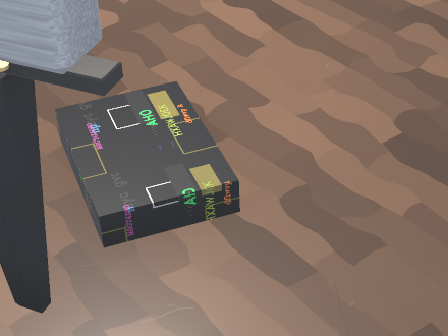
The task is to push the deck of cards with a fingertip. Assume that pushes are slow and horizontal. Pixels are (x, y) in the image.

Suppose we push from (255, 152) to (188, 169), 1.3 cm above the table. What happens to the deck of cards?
It slides, and turns clockwise by about 15° (seen from above).

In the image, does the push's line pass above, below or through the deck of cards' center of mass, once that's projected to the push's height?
Below it

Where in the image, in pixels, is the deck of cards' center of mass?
(143, 157)

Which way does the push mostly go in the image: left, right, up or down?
left
